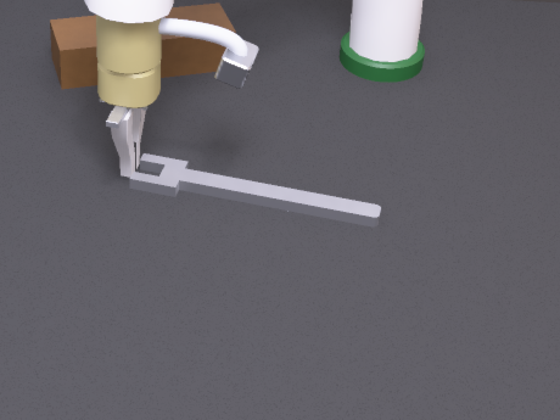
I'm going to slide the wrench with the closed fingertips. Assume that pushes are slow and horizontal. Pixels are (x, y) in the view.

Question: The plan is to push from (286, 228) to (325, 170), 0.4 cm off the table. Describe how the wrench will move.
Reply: It slides, and turns counterclockwise by about 35° (seen from above).
